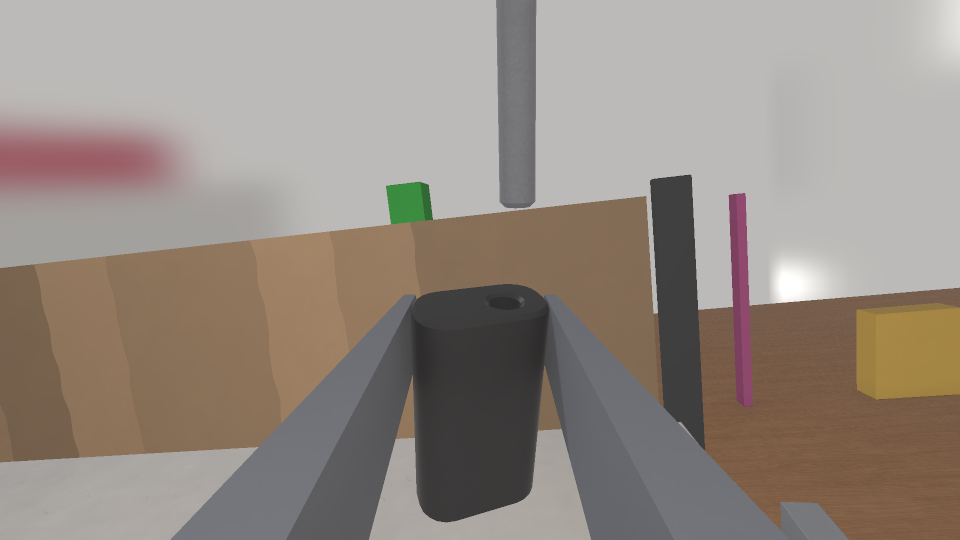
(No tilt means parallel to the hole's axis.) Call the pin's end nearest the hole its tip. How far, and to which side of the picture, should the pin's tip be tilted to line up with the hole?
4° to the left
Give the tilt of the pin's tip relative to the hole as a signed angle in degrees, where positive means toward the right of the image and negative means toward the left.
+4°
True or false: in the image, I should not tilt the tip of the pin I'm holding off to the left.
False
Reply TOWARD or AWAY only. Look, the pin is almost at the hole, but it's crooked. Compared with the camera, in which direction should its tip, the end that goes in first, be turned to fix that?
AWAY
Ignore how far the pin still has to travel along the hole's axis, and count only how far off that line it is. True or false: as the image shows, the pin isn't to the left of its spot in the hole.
True
